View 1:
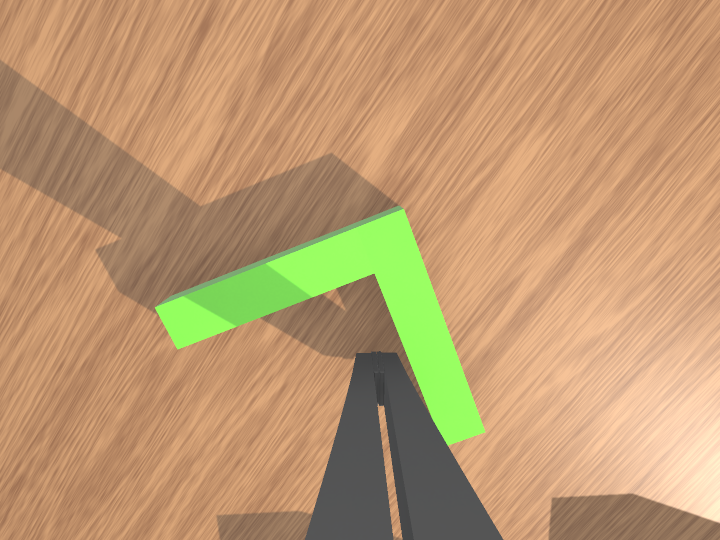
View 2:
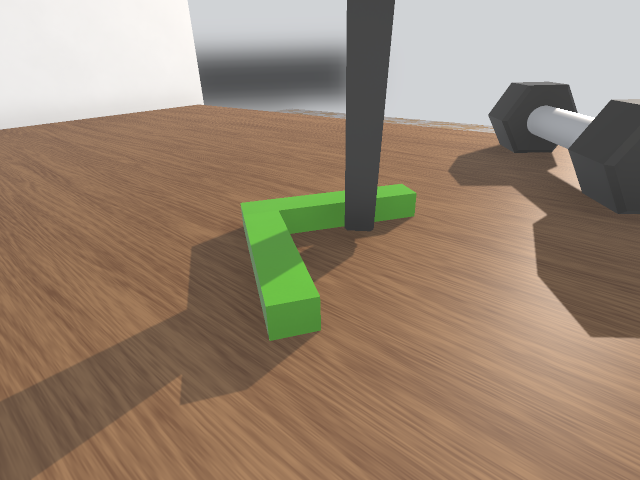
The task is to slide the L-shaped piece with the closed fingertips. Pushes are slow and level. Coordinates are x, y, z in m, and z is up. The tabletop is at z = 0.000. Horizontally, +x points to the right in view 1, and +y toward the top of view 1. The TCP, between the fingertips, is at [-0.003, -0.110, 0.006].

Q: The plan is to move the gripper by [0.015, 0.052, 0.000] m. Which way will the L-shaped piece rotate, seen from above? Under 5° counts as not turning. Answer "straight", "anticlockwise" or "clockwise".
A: anticlockwise

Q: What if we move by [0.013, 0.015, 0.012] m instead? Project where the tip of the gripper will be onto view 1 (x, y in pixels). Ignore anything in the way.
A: [414, 344]

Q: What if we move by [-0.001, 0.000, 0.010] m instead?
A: [374, 379]

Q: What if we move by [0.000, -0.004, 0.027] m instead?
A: [381, 416]

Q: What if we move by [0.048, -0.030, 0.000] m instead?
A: [492, 432]
